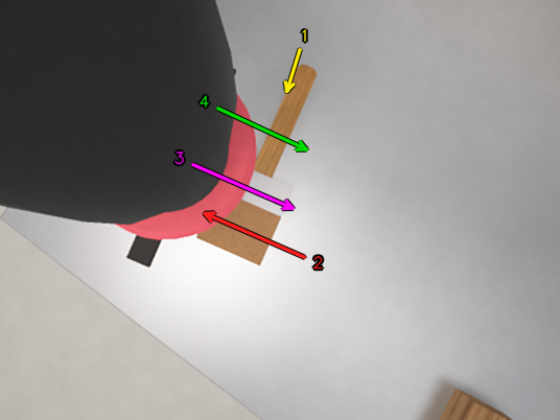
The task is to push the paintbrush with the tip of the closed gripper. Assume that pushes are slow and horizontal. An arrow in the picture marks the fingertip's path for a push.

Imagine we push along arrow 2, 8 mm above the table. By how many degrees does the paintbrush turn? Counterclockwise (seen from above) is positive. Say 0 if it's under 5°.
-36

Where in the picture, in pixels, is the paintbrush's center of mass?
[258, 181]

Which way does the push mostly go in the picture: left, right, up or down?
left

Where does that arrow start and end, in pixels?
From [304, 257] to [204, 213]
